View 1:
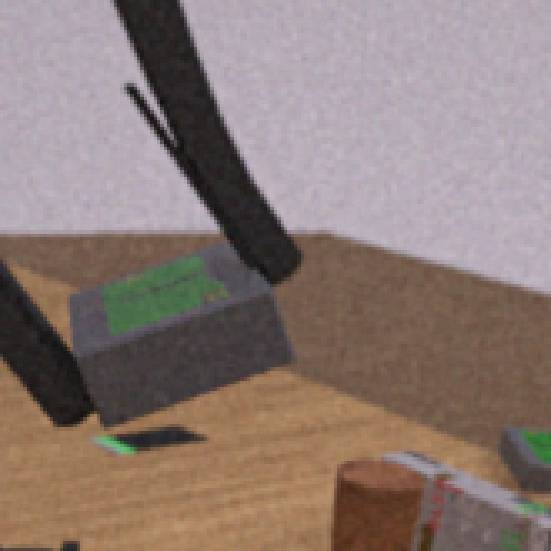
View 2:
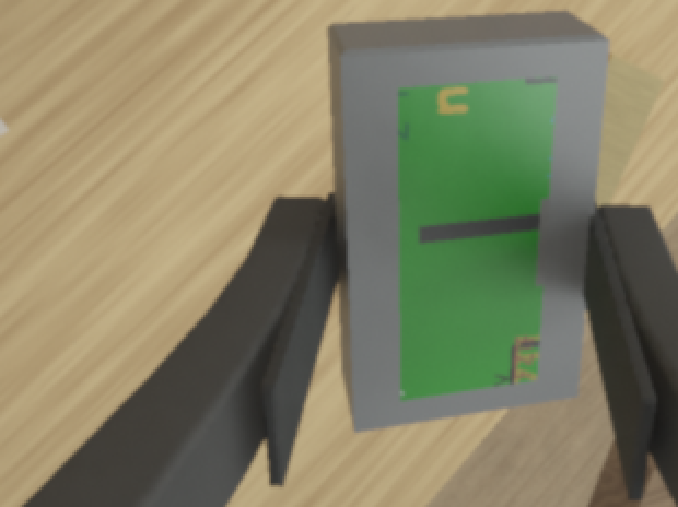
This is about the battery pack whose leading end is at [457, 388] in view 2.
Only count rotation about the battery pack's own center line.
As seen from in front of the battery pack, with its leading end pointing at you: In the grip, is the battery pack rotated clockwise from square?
yes
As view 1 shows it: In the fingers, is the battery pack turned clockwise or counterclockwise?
clockwise
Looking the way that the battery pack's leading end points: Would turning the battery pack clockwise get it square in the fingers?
yes
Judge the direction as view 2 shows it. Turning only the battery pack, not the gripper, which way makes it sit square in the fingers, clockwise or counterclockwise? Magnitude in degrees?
clockwise, 16 degrees
